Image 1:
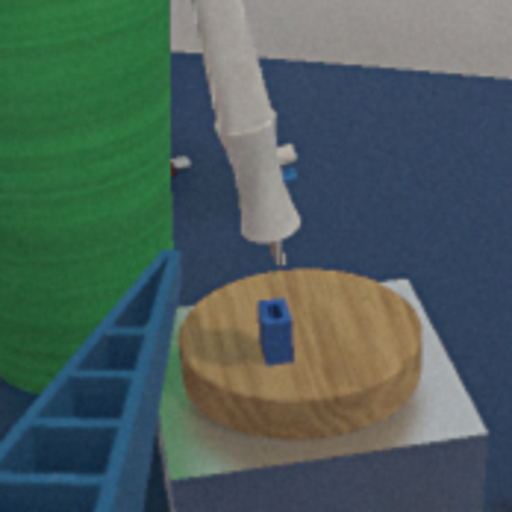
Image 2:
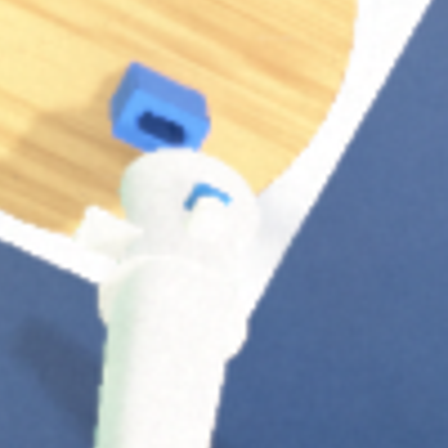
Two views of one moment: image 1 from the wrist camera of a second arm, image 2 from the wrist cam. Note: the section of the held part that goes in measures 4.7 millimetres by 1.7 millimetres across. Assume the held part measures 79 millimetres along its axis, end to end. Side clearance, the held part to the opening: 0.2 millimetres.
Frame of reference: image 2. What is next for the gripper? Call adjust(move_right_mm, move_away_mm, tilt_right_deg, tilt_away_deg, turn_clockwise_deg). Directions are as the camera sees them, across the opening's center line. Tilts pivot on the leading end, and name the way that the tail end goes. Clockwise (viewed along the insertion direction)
adjust(-2.4, -0.4, 9, -5, 1)
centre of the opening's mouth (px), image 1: [274, 310]
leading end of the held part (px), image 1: [280, 265]
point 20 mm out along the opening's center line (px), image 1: [268, 210]
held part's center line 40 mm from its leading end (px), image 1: [227, 48]
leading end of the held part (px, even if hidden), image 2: [194, 165]
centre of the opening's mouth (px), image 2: [161, 130]
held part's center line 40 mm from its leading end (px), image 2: [160, 389]
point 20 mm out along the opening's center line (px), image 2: [174, 204]
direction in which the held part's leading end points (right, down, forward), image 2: [0.13, -0.57, 0.81]
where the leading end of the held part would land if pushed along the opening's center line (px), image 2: [187, 128]
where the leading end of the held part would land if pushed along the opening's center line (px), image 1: [283, 316]
